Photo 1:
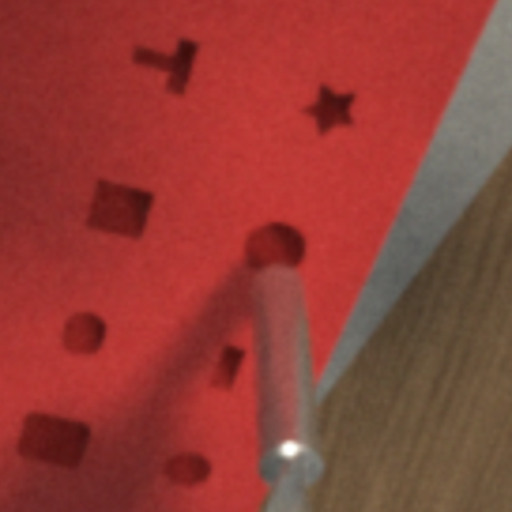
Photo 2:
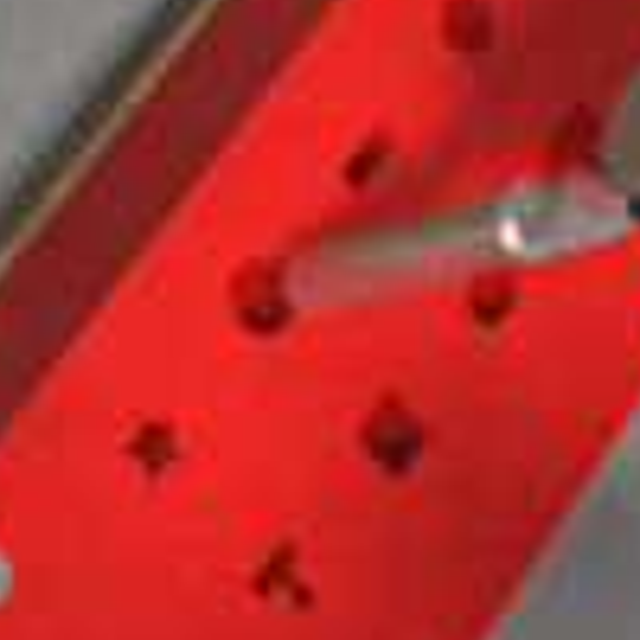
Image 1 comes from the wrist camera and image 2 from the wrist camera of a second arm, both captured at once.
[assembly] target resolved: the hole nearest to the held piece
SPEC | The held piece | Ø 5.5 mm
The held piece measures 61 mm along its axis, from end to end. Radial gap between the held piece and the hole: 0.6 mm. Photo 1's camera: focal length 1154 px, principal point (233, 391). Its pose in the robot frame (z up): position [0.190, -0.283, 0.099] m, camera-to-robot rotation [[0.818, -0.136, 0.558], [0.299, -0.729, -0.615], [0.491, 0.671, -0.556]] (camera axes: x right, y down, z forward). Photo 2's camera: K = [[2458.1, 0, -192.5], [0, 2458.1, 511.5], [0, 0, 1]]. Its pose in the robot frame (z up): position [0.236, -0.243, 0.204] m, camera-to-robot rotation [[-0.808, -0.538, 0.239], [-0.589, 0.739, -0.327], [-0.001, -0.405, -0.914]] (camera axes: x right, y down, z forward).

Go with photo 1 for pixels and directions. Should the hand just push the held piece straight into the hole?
Yes. It's lined up and straight, so slide it straight in.
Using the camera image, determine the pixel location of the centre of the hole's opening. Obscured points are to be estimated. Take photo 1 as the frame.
(274, 250)
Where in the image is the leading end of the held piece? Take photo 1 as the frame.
(277, 284)
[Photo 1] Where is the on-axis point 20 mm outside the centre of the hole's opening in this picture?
(283, 369)
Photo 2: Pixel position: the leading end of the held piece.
(307, 282)
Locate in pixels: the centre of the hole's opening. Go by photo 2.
(263, 296)
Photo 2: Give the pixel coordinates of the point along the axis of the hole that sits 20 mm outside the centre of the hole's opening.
(414, 254)
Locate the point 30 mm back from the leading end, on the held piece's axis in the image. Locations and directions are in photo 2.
(559, 212)
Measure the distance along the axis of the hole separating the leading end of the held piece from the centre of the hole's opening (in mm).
6 mm
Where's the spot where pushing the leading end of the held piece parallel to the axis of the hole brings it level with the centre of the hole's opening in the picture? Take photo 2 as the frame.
(264, 294)
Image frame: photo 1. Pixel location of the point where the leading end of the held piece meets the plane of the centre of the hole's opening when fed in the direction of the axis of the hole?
(274, 251)
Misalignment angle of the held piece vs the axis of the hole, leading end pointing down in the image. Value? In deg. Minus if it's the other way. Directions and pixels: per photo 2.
0
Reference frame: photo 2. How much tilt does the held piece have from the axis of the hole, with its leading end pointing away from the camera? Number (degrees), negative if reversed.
0
